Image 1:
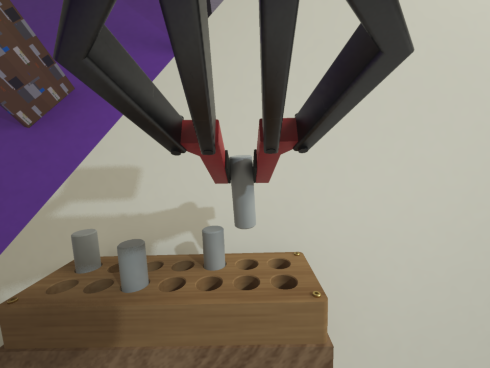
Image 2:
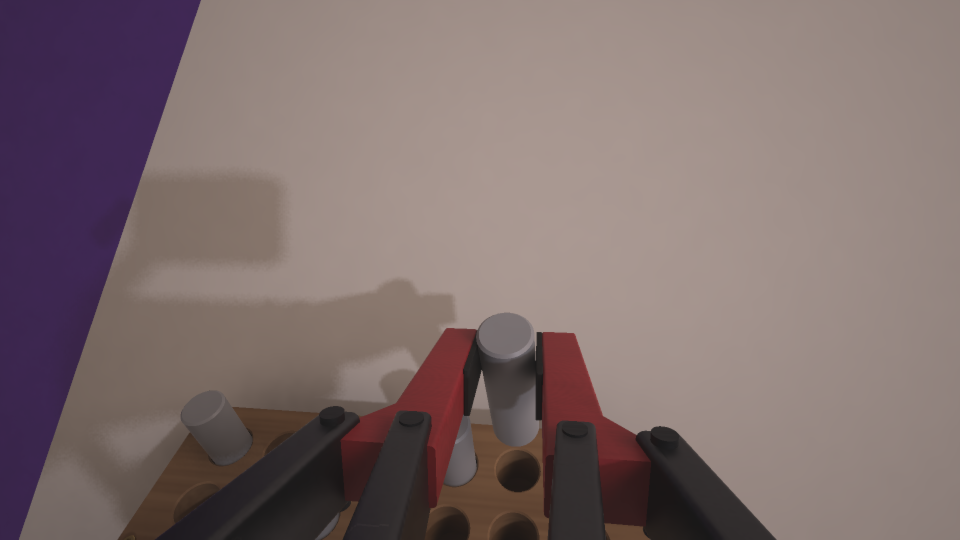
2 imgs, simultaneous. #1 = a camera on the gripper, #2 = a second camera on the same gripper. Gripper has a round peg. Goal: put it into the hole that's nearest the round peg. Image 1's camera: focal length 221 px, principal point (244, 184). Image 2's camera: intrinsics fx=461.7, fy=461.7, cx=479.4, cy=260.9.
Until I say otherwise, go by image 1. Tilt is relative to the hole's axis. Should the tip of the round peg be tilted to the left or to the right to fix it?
The tip should be tilted to the left.

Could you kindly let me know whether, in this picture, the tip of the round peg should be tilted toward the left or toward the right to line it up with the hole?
The tip should be tilted toward the left.

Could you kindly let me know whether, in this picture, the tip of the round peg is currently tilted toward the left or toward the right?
The tip is tilted toward the right.

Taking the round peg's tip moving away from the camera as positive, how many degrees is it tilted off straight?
5°

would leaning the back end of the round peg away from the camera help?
yes

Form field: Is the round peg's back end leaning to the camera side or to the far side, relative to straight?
The back end leans 5° to the camera side.
